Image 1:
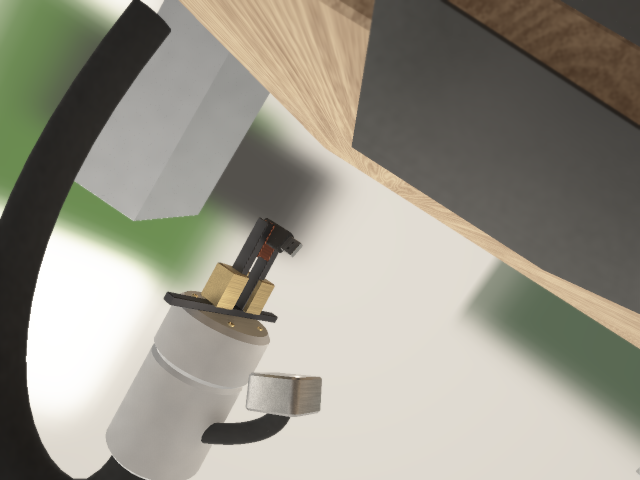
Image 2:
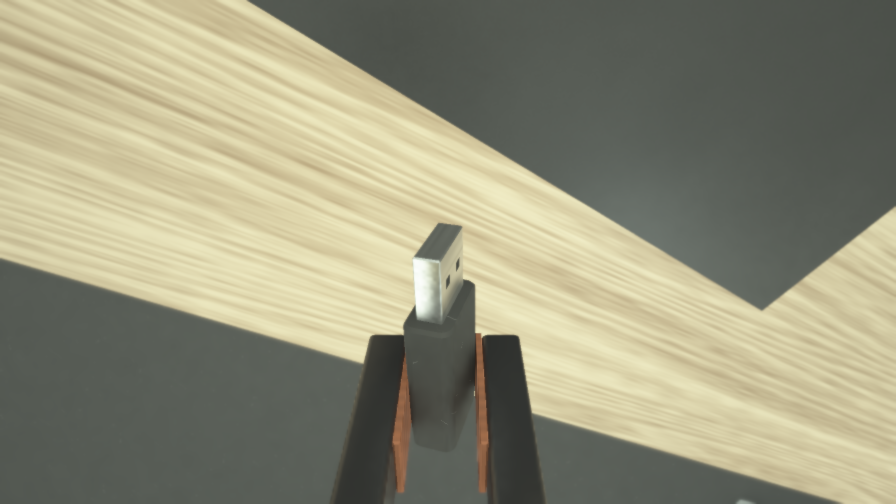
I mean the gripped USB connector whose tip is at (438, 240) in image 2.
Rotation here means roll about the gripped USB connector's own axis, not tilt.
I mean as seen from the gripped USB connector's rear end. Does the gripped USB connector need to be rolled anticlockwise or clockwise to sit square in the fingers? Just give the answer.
Clockwise

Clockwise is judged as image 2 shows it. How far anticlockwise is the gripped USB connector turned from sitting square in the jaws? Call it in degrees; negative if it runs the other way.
-17

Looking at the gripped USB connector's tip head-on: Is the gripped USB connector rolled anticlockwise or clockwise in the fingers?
Clockwise

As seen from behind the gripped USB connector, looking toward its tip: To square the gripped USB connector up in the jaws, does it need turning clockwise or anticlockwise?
Clockwise
